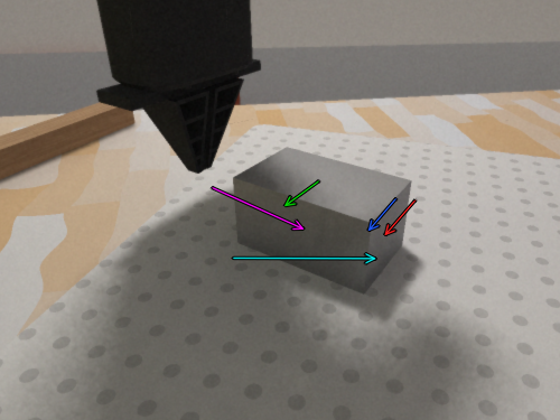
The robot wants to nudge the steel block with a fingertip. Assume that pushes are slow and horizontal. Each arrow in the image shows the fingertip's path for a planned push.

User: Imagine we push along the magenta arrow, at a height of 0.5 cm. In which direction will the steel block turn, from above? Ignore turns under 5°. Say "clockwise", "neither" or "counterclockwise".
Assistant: neither
